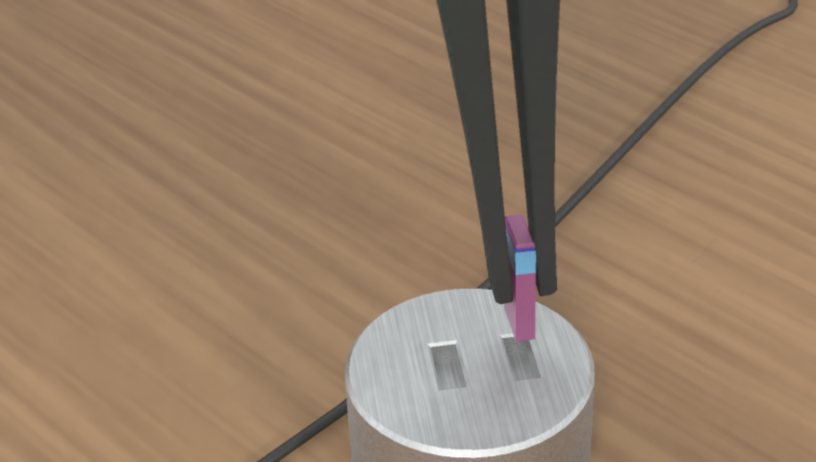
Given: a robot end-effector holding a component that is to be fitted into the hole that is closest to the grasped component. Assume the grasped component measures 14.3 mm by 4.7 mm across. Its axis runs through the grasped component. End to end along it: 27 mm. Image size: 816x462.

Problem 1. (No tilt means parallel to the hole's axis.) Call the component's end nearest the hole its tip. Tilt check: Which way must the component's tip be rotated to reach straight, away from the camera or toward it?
The tip must be rotated 6° away from the camera.

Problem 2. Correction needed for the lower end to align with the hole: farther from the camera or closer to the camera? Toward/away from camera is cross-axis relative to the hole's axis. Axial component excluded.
closer

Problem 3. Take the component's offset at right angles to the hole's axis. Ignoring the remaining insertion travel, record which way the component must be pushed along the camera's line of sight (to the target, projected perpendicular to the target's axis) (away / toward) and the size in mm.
Toward, 3.2 mm

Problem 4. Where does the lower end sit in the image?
(519, 325)

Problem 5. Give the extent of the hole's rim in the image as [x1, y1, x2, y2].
[502, 333, 541, 379]

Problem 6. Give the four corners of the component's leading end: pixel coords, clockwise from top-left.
(507, 311), (521, 309), (532, 339), (517, 341)

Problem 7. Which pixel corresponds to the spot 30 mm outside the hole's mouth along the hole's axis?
(522, 258)

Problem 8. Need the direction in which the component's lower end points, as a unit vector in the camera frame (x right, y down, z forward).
[0.04, 0.86, 0.51]

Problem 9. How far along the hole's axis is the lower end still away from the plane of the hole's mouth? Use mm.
6.9 mm

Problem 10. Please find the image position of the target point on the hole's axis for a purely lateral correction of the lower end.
(521, 334)

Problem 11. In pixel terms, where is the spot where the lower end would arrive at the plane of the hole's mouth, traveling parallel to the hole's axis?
(519, 346)
